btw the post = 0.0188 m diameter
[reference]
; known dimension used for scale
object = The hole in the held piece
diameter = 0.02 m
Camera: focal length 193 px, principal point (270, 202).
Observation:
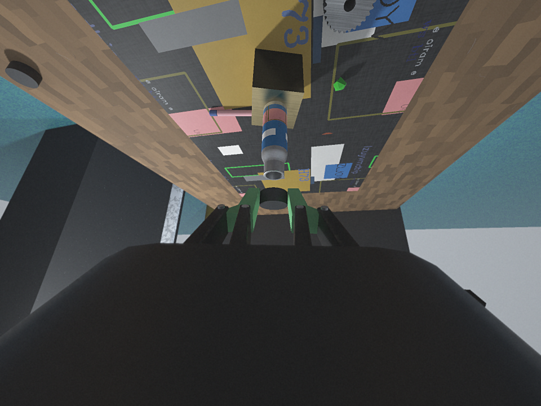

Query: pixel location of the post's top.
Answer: (274, 175)

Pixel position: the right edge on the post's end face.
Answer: (284, 175)

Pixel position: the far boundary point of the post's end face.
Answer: (273, 180)

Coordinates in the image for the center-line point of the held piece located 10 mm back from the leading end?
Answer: (273, 203)

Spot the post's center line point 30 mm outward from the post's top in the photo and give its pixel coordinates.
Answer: (273, 206)

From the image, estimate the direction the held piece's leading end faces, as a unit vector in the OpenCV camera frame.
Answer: [0.02, -0.94, 0.34]

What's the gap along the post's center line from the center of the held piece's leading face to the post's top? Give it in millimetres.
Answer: 16.8 mm

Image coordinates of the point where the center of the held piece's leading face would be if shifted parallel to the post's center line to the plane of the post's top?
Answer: (274, 175)

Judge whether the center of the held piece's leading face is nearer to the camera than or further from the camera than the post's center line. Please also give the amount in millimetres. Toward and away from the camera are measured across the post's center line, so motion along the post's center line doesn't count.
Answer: 0.2 mm further

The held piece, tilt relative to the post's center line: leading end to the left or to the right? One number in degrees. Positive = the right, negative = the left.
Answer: 0
